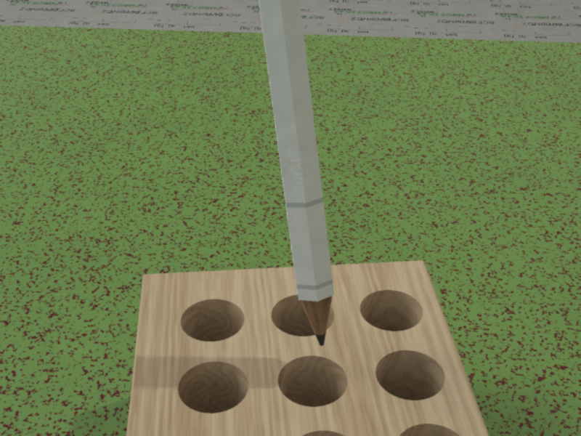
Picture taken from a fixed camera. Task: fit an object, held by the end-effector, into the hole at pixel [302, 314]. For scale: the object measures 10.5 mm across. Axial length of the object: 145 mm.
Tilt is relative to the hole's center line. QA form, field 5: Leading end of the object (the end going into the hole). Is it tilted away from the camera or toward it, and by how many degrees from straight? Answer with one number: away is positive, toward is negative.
-16.2°

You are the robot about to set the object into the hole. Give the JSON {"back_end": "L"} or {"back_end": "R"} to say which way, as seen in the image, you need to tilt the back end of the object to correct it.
{"back_end": "R"}

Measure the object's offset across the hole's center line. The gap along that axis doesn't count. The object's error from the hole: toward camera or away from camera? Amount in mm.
Toward camera, 20.7 mm.

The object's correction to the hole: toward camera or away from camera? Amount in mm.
Away from camera, 20.7 mm.

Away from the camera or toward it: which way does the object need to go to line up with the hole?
away

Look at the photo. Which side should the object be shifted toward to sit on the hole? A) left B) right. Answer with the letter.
A
